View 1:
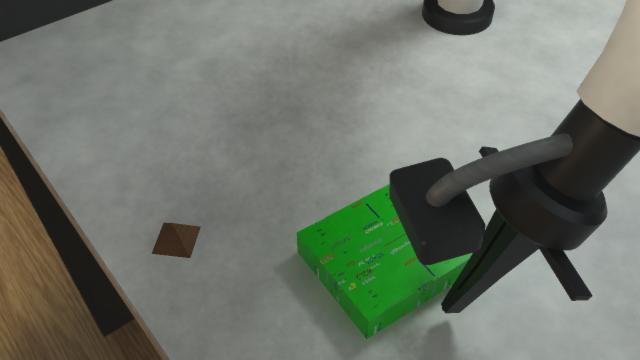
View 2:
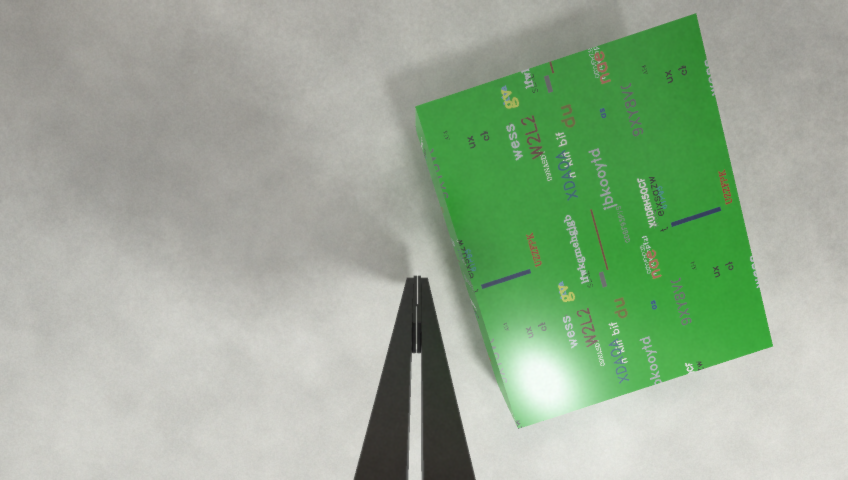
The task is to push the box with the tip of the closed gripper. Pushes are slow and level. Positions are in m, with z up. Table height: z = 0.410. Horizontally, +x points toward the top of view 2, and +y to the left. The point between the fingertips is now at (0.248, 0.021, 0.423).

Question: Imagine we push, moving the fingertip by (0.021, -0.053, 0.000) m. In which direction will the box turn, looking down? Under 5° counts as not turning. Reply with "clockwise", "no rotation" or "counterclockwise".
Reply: no rotation

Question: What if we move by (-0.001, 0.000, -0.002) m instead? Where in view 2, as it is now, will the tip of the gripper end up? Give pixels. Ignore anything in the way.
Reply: (417, 290)

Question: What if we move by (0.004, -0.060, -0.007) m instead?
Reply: (551, 275)

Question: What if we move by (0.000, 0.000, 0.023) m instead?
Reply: (416, 306)
